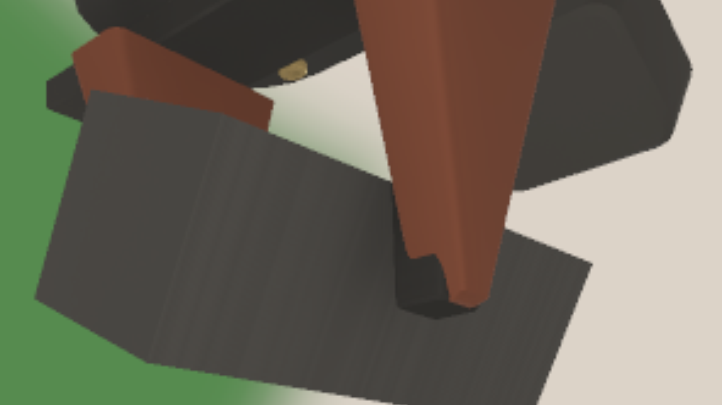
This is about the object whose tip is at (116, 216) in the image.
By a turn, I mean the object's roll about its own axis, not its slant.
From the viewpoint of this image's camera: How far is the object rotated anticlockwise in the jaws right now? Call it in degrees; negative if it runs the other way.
-27

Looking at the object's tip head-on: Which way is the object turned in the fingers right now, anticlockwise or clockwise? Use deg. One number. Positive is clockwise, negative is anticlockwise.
27

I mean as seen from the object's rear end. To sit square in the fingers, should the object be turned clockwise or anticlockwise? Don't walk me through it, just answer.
clockwise

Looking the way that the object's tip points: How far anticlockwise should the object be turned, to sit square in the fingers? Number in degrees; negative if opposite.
-27
